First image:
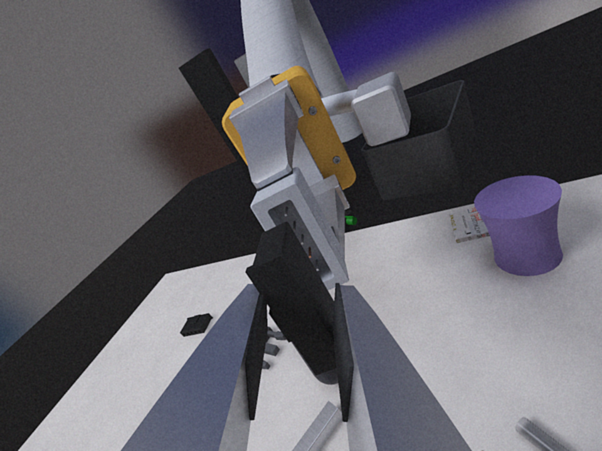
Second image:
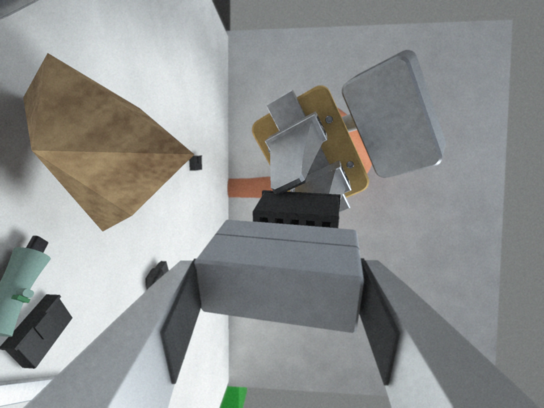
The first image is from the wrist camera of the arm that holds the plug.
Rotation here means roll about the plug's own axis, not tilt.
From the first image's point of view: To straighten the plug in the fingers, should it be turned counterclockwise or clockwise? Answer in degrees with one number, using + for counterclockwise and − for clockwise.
-28
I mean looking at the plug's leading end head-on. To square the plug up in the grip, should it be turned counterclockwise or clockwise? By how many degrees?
Counterclockwise, 28°
